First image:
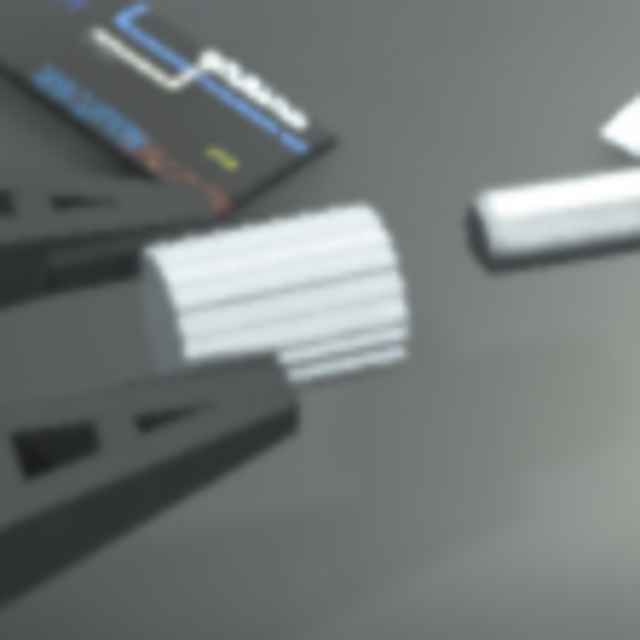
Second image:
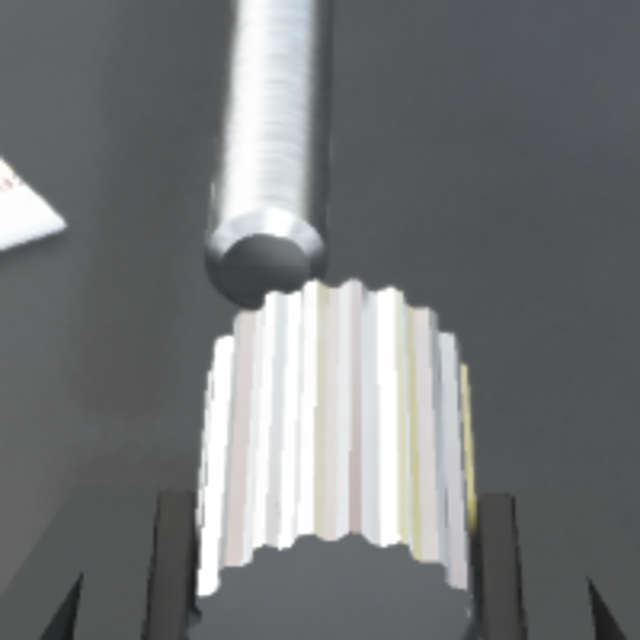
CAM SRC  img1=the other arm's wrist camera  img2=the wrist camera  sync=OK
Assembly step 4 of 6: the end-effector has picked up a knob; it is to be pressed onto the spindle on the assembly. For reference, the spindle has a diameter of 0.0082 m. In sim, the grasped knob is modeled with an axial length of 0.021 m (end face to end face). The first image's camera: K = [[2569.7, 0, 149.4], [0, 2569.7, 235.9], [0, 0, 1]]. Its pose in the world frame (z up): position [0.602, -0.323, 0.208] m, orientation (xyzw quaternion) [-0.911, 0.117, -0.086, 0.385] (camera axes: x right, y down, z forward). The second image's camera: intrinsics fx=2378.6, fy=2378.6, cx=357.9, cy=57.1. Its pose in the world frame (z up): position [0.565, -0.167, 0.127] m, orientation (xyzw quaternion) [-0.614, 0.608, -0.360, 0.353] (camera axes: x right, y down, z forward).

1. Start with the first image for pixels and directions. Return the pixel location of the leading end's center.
[377, 287]
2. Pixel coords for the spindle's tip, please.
[477, 235]
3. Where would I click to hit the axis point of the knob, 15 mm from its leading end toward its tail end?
[226, 319]
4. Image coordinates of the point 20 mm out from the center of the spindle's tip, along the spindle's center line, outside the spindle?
[282, 266]
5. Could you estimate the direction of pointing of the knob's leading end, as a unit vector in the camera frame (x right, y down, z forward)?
[0.96, -0.19, 0.21]
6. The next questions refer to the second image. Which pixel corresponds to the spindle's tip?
[265, 270]
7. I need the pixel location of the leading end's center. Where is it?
[338, 381]
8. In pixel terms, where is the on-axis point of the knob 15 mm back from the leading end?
[336, 557]
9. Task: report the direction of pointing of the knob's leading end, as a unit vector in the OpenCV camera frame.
[0.00, -0.54, 0.84]
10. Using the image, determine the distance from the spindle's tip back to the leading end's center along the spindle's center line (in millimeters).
12.2
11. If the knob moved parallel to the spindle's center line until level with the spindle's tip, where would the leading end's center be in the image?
[339, 268]
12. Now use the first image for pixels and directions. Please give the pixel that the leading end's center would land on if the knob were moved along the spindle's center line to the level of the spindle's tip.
[496, 268]
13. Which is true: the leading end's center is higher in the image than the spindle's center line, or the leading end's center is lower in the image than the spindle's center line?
Lower
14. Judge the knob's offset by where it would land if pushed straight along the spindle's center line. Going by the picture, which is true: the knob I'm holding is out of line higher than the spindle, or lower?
lower
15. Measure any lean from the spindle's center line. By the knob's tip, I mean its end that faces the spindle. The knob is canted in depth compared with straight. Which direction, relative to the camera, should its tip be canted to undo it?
Away from the camera
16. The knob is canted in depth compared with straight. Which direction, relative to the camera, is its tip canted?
Toward the camera
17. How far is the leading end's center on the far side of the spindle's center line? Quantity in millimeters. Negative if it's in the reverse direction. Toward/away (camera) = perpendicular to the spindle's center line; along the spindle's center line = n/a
-3.5
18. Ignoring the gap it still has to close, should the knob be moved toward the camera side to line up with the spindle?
No
